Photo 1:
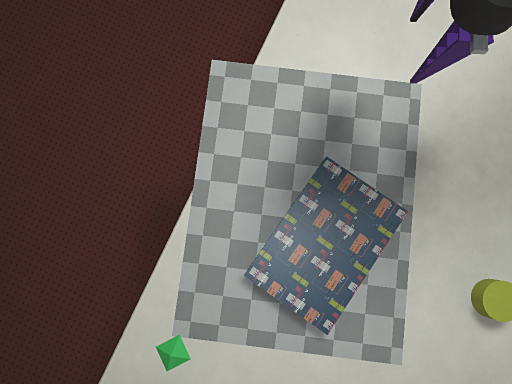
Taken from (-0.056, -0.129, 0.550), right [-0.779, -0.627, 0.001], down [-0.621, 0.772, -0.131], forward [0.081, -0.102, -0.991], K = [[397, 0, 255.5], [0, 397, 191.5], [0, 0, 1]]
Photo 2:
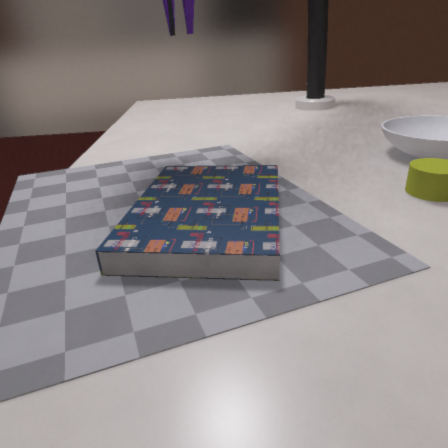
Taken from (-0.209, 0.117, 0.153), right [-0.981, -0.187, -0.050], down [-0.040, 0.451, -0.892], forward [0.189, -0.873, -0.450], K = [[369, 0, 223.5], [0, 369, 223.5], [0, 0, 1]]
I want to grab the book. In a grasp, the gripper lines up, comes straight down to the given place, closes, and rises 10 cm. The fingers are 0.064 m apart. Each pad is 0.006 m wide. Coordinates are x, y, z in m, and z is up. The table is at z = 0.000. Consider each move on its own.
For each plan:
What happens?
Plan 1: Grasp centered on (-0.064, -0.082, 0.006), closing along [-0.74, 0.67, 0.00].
The fingers miss it, and close on air.
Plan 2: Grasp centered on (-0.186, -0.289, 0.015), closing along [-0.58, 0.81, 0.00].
It slips out as the fingers close.
